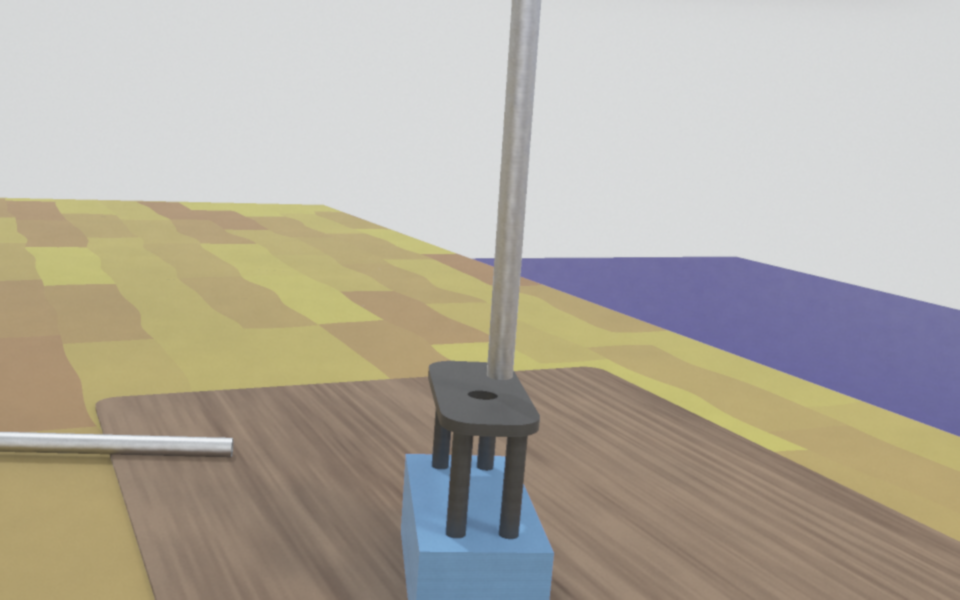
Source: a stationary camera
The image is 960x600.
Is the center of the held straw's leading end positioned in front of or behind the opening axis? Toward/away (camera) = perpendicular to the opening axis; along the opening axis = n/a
behind
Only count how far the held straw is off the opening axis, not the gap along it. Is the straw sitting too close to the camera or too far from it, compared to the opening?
Too far
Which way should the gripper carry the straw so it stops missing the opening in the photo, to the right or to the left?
It should carry it to the left.
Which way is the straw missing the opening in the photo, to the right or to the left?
It's missing it to the right.
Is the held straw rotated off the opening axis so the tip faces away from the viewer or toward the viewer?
away
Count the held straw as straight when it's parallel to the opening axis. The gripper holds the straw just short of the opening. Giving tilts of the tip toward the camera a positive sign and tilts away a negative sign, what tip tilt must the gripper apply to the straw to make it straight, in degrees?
+5.7°
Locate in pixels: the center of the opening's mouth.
(482, 395)
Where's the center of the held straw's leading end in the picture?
(499, 375)
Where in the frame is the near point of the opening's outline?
(482, 399)
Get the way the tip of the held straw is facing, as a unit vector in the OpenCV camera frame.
[-0.06, 0.95, 0.30]
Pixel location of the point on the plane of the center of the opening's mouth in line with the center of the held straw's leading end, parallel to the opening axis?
(498, 394)
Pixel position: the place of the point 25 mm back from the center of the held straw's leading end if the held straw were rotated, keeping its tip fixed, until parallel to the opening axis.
(507, 278)
